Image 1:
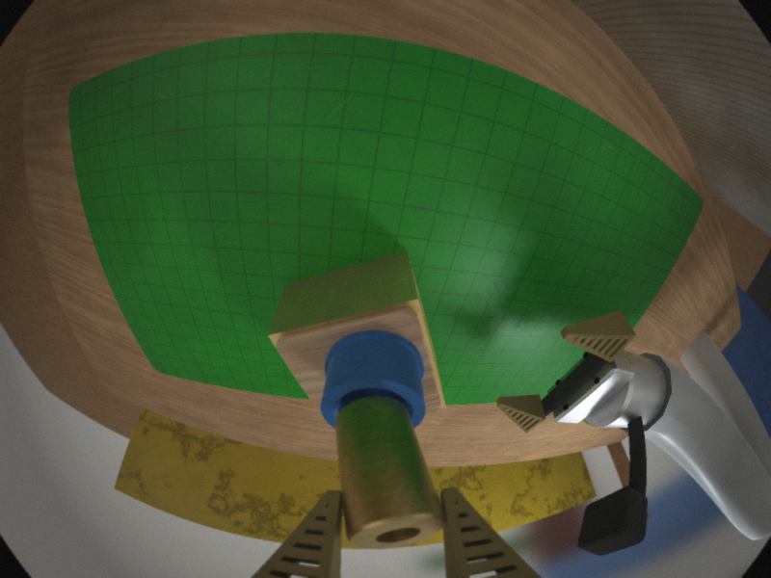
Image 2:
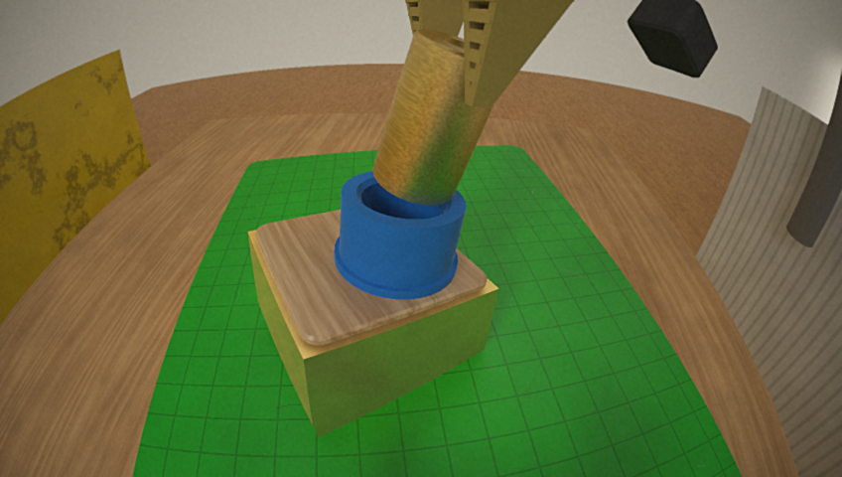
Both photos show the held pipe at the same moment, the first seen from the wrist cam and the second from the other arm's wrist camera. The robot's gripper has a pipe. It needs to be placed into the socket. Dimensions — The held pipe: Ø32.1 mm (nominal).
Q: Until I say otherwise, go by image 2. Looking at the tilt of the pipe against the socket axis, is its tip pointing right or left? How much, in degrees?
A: 10° left

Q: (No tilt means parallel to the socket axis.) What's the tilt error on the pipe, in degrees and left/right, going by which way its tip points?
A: 10° left

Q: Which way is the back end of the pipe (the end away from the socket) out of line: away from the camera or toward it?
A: Toward it

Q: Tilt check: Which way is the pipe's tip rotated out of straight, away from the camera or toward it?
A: The tip is rotated 7° away from the camera.

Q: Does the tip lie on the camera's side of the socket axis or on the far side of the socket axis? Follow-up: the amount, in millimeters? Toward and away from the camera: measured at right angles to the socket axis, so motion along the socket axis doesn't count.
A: 1.0 mm to the far side

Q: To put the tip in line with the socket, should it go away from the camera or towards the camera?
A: Towards
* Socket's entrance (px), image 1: [372, 413]
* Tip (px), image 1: [372, 422]
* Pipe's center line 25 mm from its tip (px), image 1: [382, 469]
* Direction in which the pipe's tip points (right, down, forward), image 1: [-0.18, -0.38, 0.91]
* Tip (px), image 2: [414, 178]
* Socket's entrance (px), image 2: [404, 194]
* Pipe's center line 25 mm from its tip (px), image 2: [436, 119]
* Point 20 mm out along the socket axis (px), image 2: [411, 145]
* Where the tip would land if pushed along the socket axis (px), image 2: [412, 194]
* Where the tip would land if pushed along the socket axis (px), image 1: [372, 409]
